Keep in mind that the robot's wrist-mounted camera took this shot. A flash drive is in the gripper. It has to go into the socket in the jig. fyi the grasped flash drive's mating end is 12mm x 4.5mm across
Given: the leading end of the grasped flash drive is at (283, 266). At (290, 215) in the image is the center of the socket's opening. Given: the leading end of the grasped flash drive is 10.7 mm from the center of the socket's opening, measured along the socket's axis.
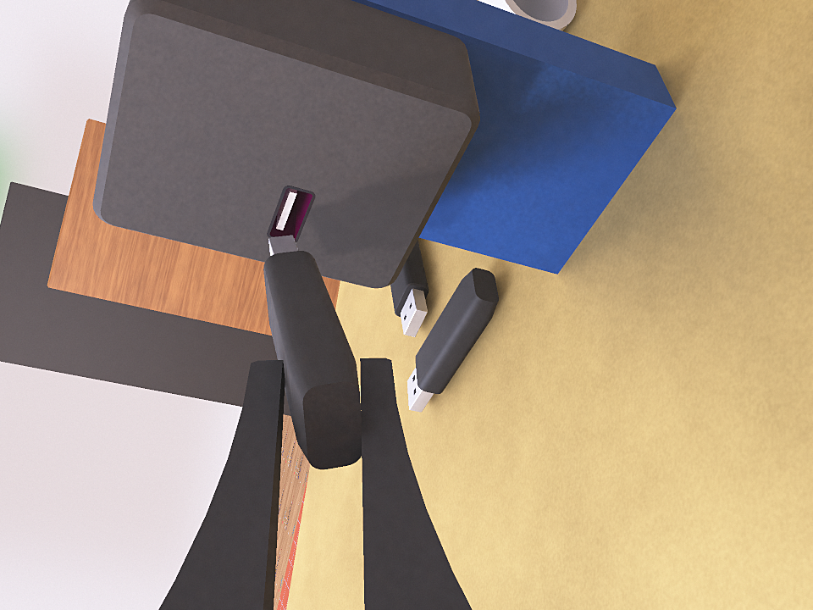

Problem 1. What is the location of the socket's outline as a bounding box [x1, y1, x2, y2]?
[269, 187, 313, 241]
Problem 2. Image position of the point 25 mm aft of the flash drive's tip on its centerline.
(302, 326)
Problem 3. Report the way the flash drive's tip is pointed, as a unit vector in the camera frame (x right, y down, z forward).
[-0.24, -0.42, 0.87]
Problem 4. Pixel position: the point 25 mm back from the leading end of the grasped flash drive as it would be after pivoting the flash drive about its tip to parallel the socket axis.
(276, 371)
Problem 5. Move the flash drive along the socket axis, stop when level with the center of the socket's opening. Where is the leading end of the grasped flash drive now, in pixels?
(286, 227)
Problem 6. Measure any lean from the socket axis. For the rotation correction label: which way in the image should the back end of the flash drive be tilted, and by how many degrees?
Left, 8°
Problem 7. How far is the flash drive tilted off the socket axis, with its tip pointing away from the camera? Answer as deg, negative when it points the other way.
22
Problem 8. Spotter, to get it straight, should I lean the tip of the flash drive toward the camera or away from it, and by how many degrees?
Toward the camera, 22°
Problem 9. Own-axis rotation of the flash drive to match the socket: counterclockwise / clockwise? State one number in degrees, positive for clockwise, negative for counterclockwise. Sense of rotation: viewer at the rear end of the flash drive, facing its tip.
20
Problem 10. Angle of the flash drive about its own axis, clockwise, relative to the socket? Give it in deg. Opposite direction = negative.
-20
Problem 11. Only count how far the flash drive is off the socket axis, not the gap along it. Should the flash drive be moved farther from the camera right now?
No
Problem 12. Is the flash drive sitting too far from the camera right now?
Yes
